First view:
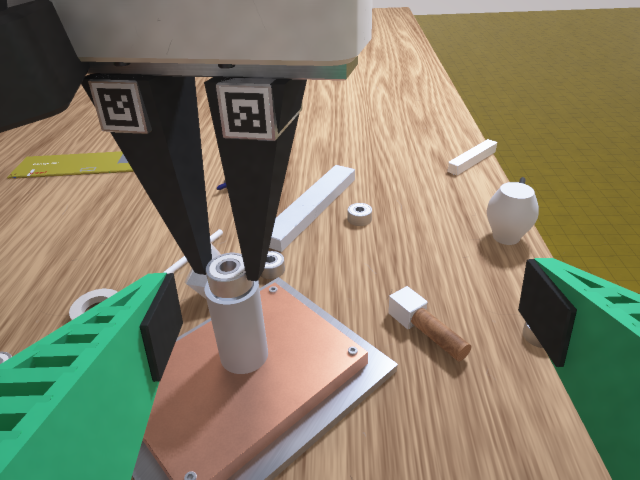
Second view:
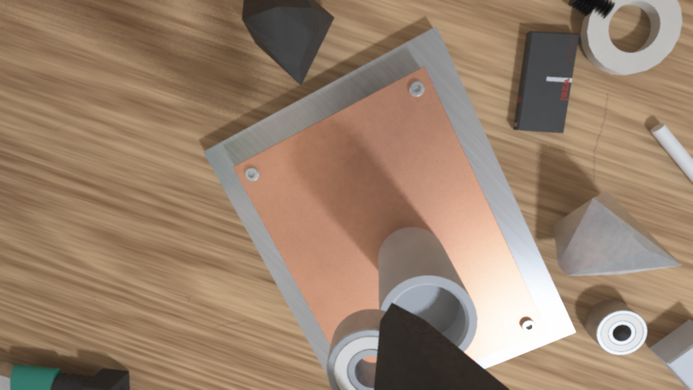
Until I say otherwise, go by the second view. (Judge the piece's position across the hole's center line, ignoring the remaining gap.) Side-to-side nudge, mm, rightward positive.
13.5 mm
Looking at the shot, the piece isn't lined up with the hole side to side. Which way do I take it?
Right
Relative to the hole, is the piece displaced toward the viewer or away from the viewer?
Toward the viewer
